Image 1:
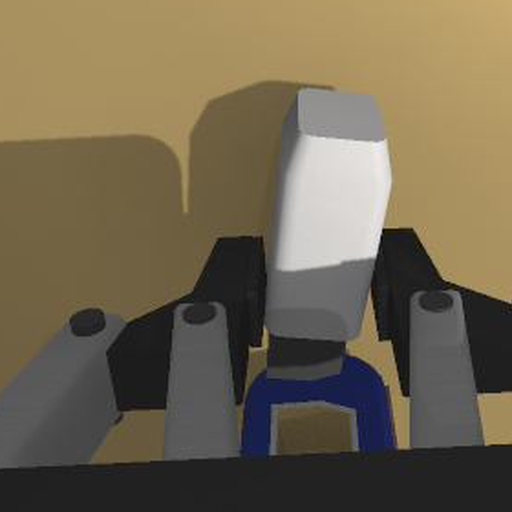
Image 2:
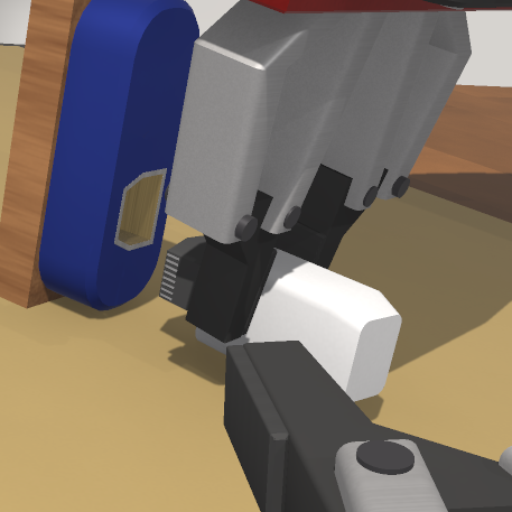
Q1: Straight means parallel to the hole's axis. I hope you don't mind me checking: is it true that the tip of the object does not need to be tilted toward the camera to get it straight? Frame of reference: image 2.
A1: No

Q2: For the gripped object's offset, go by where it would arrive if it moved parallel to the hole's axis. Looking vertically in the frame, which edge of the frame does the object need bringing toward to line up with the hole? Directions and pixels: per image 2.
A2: The top edge

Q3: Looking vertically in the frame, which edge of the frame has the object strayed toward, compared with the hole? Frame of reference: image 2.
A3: The bottom edge

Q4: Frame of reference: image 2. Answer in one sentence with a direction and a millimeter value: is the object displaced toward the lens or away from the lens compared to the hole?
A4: It is displaced 4 mm away from the lens.

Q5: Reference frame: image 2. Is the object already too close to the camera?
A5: No

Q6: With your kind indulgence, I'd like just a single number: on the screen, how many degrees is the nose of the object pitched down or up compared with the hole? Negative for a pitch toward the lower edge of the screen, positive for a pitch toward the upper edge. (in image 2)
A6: +4°

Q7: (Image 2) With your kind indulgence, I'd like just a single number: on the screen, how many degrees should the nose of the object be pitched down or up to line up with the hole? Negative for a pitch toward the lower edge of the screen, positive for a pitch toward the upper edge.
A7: -4°
